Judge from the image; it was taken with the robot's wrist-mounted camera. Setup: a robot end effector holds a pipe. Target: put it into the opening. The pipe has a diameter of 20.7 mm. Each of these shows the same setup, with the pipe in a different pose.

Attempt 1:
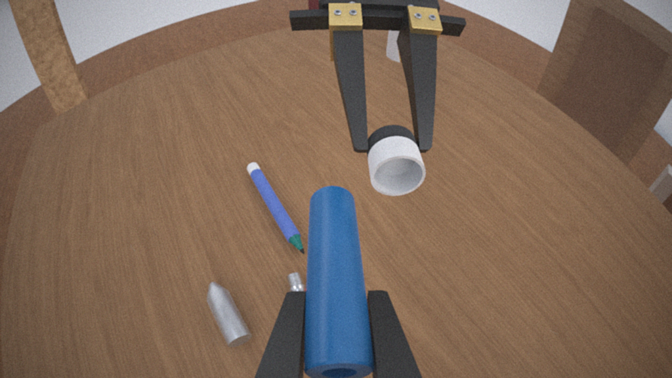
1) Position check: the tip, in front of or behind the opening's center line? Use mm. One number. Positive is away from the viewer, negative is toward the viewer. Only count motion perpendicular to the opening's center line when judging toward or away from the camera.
8.3
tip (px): (332, 203)

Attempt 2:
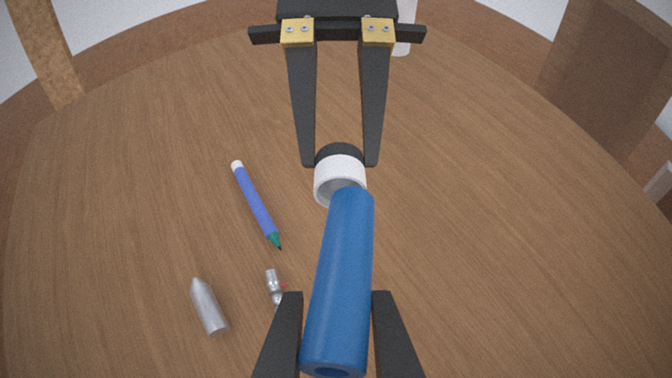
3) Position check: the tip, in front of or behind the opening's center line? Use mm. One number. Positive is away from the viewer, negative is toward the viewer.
1.3
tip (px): (352, 203)
